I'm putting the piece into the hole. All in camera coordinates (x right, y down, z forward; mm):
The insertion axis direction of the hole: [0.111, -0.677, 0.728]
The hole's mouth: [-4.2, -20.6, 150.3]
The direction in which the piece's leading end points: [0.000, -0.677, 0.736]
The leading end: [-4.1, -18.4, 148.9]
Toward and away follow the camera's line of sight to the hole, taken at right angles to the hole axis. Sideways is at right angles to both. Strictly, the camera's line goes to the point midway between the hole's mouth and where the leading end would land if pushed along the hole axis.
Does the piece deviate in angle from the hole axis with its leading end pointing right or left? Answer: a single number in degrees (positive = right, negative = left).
-6
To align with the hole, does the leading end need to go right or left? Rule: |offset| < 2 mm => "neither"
neither
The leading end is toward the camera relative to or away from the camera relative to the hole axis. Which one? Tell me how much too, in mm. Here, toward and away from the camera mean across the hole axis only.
away, 0.6 mm
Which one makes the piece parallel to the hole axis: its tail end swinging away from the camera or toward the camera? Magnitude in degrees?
away, 2 degrees
